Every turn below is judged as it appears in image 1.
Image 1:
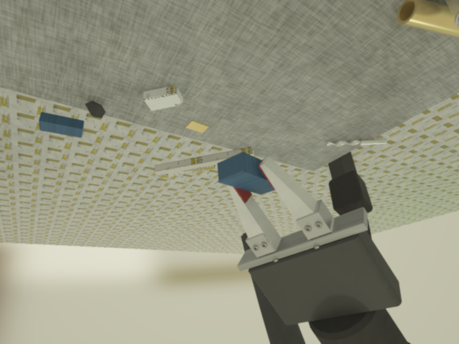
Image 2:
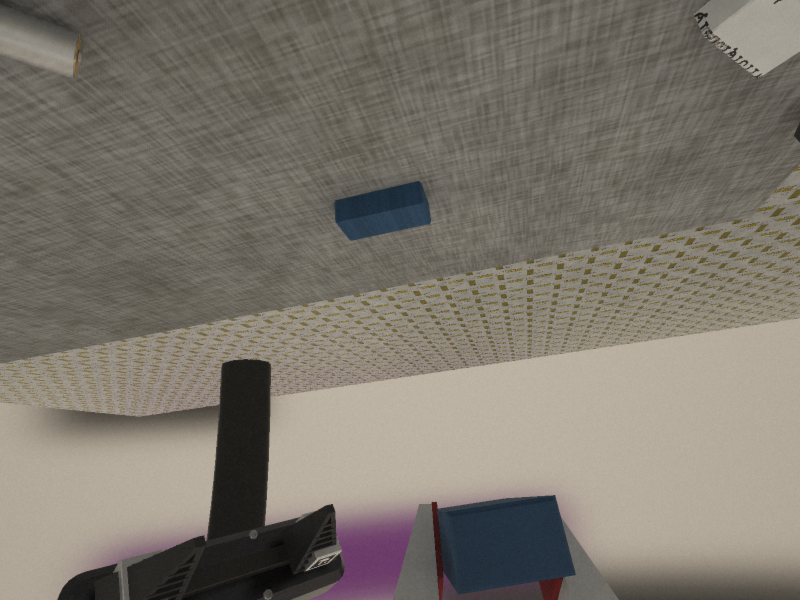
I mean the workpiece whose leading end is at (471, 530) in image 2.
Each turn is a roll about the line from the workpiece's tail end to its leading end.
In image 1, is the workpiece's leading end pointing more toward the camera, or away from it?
Toward
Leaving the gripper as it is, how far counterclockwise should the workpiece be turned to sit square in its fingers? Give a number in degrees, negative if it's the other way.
8
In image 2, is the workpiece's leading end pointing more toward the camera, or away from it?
Away
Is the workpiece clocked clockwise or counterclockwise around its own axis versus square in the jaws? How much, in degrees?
Clockwise, 8°
